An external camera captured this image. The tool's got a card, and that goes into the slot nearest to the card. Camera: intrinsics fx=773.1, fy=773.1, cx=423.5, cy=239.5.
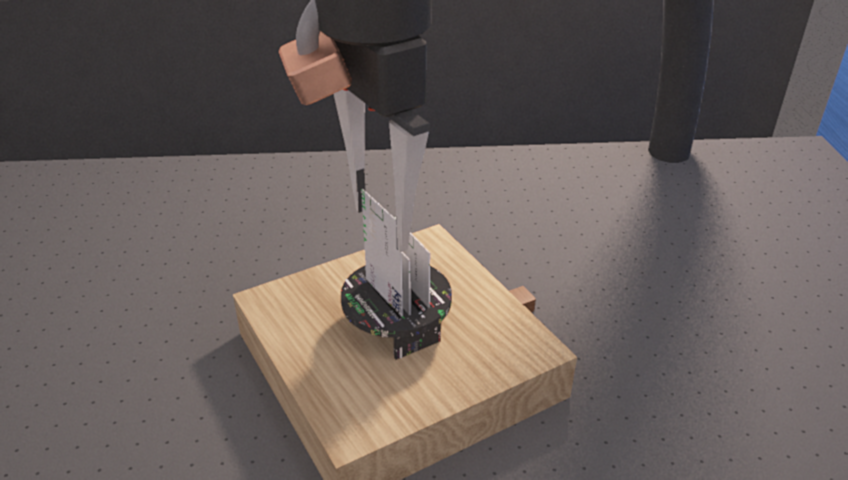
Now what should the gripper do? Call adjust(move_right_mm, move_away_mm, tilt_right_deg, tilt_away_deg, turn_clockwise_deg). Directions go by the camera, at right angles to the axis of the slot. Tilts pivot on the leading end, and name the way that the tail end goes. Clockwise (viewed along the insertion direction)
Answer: adjust(-0.3, 0.2, 0, 0, 3)
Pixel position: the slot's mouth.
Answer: [383, 297]
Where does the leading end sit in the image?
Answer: [383, 297]
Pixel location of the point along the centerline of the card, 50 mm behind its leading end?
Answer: [382, 246]
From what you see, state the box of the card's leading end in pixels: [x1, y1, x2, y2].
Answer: [367, 279, 401, 315]
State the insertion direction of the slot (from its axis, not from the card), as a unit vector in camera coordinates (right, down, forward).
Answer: [0.00, 0.80, 0.60]
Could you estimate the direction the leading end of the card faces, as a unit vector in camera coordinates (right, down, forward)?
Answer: [0.00, 0.80, 0.60]
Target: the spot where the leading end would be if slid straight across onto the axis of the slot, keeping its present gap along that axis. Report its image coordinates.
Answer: [383, 297]
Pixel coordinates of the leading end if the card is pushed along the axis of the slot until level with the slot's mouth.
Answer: [383, 297]
